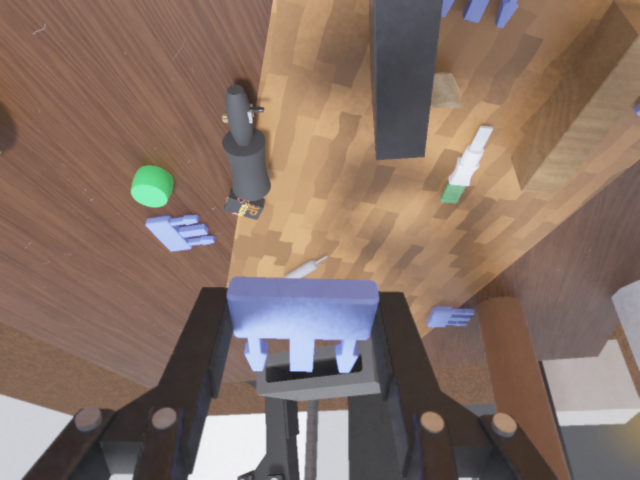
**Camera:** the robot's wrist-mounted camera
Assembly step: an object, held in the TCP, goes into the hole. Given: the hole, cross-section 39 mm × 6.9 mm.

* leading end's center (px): (301, 364)
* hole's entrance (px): (311, 368)
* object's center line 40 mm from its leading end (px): (303, 297)
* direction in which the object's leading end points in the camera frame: [-0.05, 0.69, 0.72]
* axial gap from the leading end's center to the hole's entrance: 10 mm
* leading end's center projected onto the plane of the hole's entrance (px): (312, 368)

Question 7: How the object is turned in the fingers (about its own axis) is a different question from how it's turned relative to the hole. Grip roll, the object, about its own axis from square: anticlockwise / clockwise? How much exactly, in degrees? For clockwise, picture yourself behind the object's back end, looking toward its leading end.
0 degrees

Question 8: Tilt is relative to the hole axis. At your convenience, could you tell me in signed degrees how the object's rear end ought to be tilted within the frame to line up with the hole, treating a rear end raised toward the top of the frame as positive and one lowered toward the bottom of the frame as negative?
-26°

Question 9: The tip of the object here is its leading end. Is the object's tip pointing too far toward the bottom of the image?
Yes

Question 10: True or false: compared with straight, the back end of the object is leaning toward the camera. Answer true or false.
true

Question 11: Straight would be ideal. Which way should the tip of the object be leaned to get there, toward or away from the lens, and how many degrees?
Toward the lens, 18°

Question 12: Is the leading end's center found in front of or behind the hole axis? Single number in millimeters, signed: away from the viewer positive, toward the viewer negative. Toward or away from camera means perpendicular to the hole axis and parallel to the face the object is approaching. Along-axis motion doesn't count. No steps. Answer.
0
